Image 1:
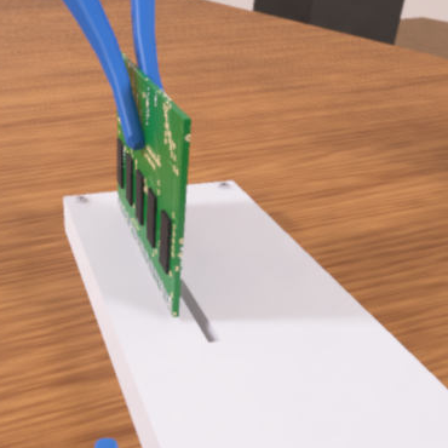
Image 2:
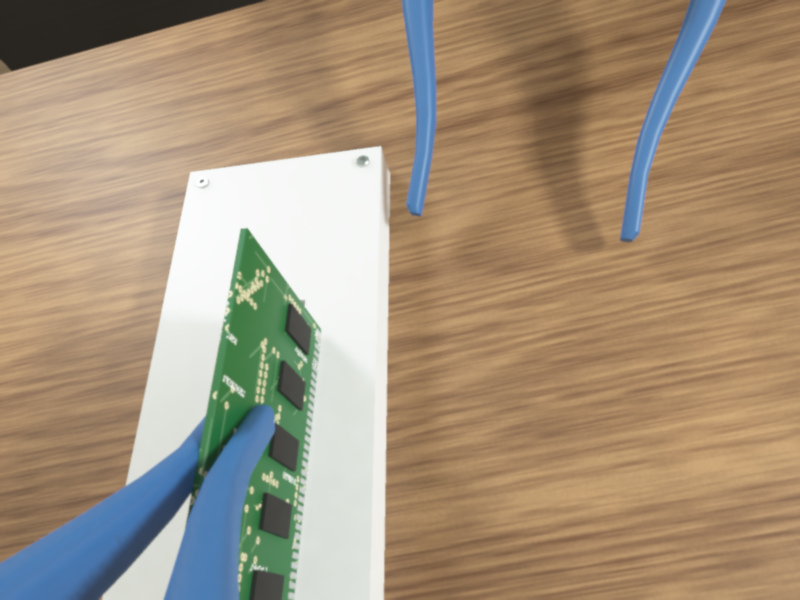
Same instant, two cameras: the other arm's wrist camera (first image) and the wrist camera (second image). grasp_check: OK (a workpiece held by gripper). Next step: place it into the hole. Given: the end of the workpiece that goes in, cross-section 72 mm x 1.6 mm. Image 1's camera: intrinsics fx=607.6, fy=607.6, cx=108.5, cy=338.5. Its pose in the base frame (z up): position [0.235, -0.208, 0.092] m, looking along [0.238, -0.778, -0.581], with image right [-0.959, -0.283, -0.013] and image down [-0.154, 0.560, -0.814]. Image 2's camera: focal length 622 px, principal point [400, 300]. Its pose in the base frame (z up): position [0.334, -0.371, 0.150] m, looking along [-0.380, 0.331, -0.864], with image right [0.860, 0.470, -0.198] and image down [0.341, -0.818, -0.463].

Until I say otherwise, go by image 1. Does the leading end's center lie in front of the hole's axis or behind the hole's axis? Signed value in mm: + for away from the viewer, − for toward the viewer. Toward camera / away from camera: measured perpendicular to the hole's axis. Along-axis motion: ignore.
8
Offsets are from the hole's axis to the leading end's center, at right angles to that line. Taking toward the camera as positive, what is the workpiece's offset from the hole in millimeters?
-8 mm
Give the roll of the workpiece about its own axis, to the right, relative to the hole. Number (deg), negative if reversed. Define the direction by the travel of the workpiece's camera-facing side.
-2
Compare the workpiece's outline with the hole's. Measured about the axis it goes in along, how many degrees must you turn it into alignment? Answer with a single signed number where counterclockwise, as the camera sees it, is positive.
+2 degrees
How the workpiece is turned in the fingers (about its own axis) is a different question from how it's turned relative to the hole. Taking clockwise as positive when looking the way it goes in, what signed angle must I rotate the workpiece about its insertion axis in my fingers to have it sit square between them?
-2°
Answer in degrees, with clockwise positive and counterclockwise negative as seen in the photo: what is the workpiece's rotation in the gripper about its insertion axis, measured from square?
+2°
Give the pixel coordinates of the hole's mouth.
[170, 268]
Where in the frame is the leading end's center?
[143, 251]
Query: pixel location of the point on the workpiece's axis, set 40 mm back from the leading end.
[146, 112]
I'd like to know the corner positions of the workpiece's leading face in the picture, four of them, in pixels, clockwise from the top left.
[118, 205], [123, 205], [177, 314], [171, 315]
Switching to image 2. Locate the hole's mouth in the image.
[288, 430]
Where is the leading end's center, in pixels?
[304, 466]
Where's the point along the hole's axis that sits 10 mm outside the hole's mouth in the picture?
[273, 418]
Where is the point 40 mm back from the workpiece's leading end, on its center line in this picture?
[232, 415]
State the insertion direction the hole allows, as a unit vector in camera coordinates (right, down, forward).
[0.20, 0.46, 0.86]
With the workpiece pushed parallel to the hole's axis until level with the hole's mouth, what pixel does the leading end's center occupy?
[306, 467]
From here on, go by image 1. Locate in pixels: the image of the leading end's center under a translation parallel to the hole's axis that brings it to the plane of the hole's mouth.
[143, 255]
